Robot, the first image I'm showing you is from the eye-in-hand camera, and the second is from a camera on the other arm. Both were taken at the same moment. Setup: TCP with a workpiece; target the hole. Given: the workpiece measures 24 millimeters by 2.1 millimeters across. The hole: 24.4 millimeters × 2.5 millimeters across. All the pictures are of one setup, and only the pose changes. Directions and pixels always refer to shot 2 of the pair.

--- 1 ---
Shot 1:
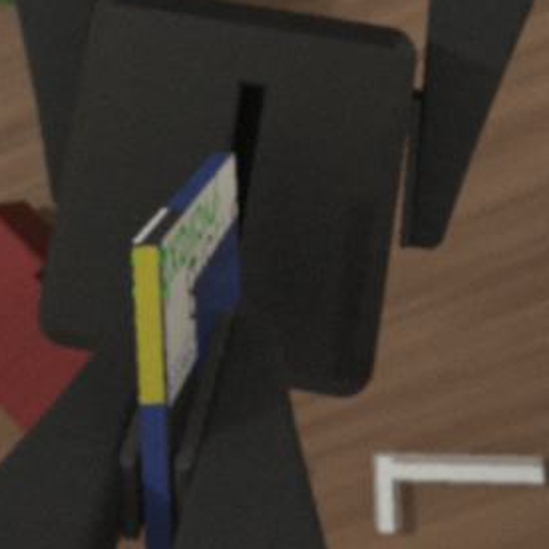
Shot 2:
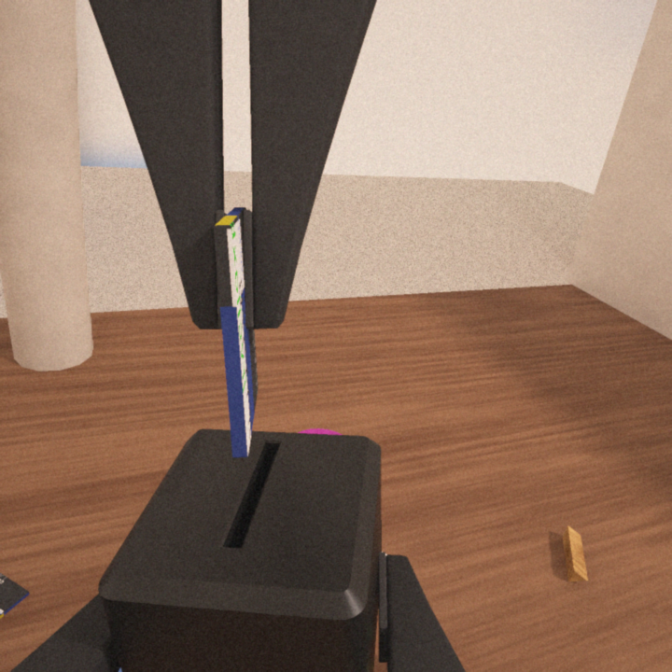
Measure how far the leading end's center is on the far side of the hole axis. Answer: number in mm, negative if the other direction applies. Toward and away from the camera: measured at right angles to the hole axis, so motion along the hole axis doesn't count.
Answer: 5.9
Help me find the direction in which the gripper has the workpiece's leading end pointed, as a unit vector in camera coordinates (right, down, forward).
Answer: [0.02, 0.95, 0.31]

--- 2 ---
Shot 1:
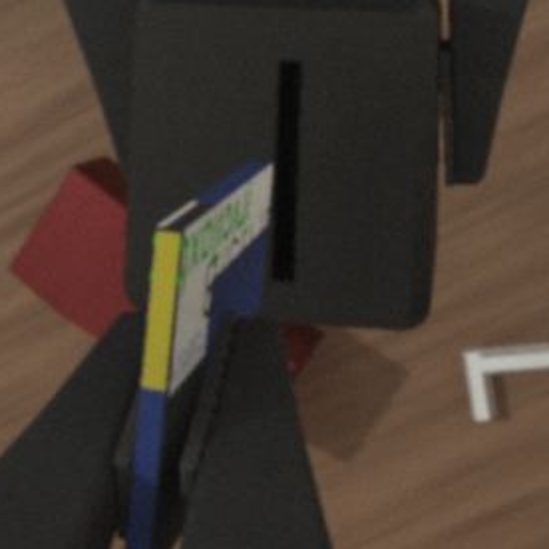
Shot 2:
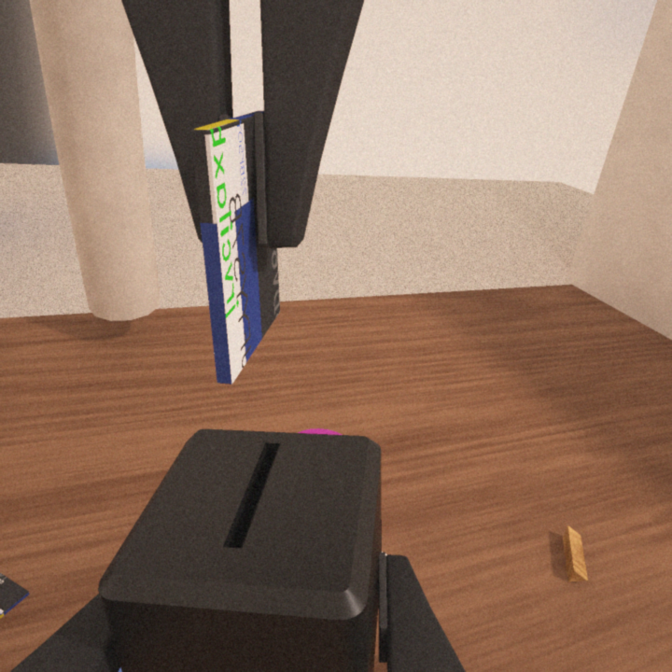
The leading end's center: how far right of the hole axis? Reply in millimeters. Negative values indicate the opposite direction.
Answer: 2.2
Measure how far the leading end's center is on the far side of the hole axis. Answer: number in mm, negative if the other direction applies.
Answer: 6.7
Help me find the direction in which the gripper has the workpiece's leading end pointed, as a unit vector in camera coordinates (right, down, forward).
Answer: [0.00, 0.90, 0.45]

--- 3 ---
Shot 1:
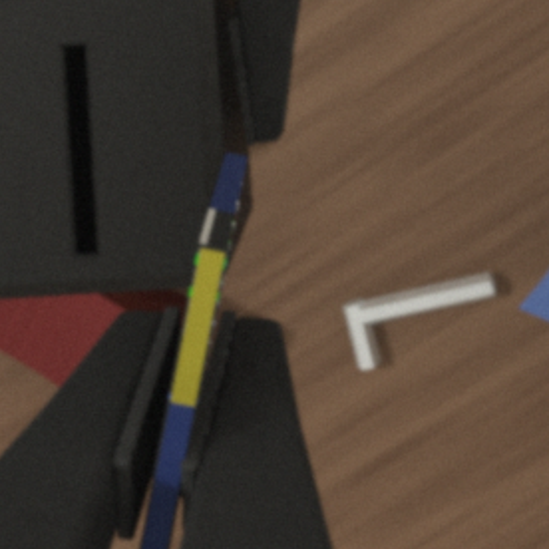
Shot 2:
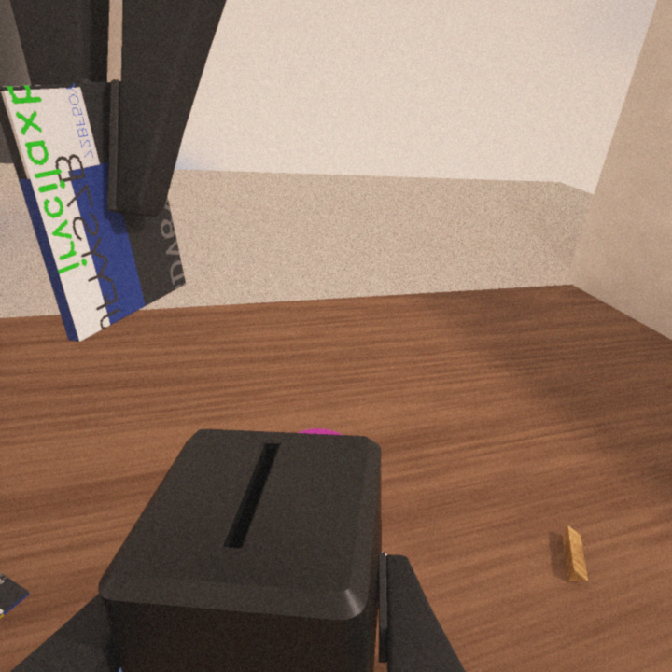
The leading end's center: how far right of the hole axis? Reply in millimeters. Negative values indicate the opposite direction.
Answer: -13.6
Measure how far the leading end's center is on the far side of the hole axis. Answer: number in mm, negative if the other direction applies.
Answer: 15.3
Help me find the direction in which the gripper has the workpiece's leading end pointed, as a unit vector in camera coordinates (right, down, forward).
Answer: [0.09, 0.91, 0.40]
